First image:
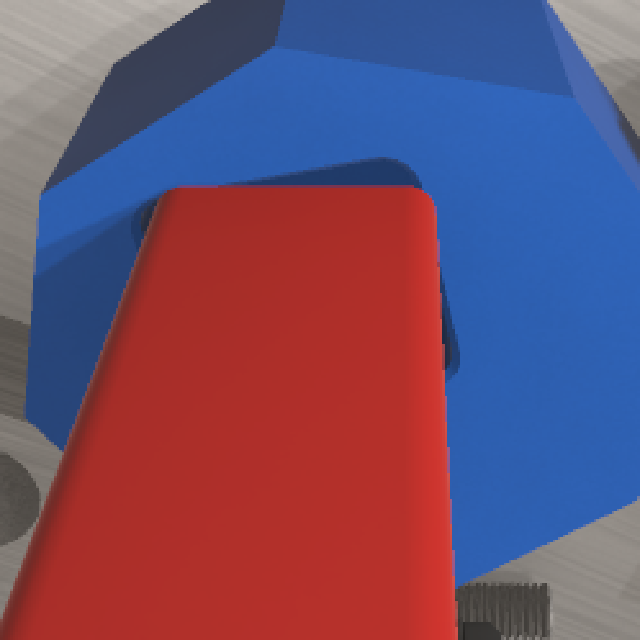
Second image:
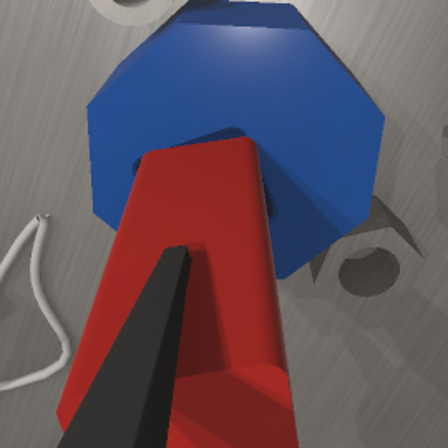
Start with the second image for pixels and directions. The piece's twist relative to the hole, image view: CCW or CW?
CW
